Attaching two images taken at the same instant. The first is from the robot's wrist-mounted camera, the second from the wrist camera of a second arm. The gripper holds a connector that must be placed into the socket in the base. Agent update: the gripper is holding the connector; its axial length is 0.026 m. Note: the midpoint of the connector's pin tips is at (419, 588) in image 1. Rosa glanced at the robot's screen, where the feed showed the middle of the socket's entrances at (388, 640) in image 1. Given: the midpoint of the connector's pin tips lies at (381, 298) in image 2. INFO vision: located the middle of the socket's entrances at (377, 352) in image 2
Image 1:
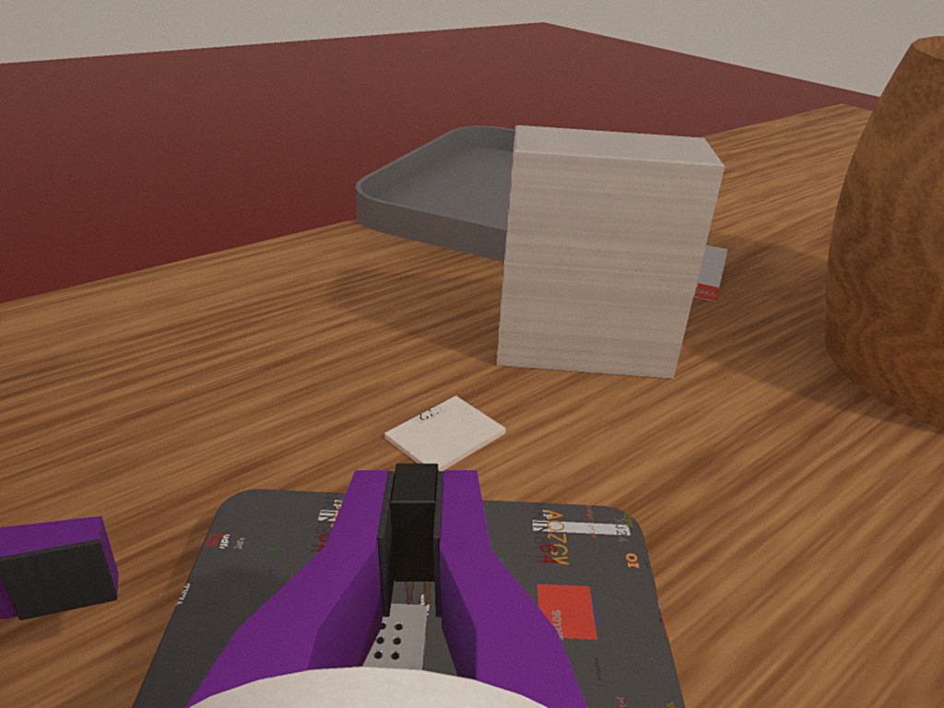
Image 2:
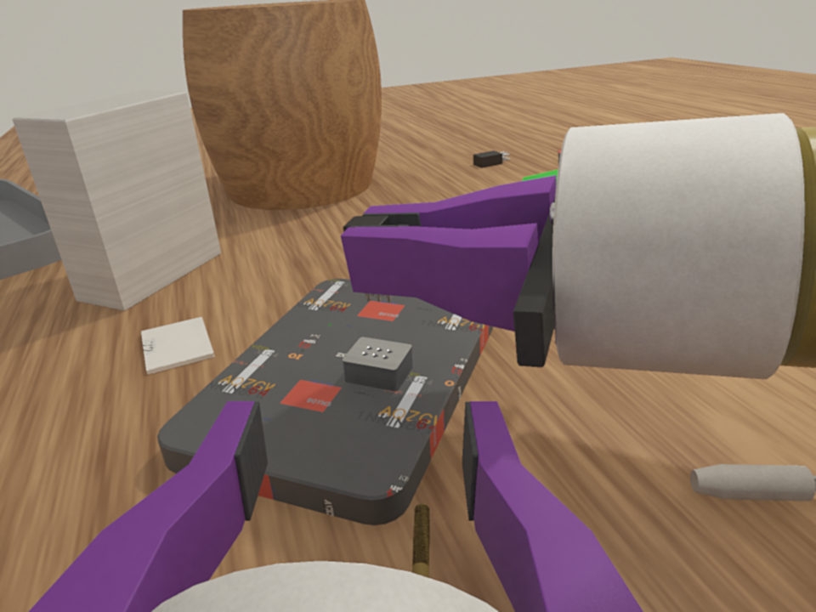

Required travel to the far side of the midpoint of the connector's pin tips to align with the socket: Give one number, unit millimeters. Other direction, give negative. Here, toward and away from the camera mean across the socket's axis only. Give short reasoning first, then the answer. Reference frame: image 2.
Image 2: tip at (381, 298), socket at (377, 352)
Image 1: tip at (419, 588), socket at (388, 640)
Let g be the gap along the axis, d the offset away from image 2's camera, and s the offset to the right in image 2
s ≈ 2.6 mm
In image 2 it looks 16.9 mm out along the axis: 0.84 g + 0.54 d = 16.9
In image 1 it looks 6.3 mm across the axis (right is positive): 0.95 d + 0.31 s = 6.3
Solving: g = 16.4 mm, d = 5.8 mm
=> -5.8
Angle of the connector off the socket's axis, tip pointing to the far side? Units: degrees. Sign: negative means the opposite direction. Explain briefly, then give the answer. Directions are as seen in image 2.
If it were straight, the connector would be seen about 63° from end-on
It's seen about 62° from end-on
Its top leans 63 - 62 = 1° to the near side, so its tip points to the far side
=> +1
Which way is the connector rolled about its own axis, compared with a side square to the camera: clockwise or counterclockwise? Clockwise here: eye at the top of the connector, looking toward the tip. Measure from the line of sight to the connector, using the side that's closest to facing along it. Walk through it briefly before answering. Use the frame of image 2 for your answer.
Across its tip, its midline runs from (369, 297) to (392, 298)
Square to the camera, that would run from (368, 300) to (393, 295)
So it's rolled about 27° clockwise
=> Clockwise
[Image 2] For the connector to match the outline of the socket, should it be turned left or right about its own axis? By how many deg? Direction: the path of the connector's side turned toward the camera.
Left, 1°
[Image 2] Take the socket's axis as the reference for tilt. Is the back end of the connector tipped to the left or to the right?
left
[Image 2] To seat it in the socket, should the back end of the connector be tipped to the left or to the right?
right
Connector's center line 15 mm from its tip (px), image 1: (417, 529)
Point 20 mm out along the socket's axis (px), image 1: (387, 575)
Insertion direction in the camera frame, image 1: [-0.05, 0.84, 0.54]
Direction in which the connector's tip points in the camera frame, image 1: [0.00, 0.89, 0.46]
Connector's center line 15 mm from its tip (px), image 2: (372, 255)
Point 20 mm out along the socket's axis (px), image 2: (372, 297)
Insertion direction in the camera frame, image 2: [0.05, 0.88, 0.47]
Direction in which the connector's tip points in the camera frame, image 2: [0.15, 0.86, 0.48]
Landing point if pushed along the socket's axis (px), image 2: (384, 342)
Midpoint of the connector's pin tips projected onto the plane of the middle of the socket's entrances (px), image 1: (418, 640)
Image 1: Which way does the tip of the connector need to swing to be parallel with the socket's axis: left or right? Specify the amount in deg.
Left, 2°
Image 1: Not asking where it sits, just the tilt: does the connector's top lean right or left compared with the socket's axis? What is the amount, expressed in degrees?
Left, 2°
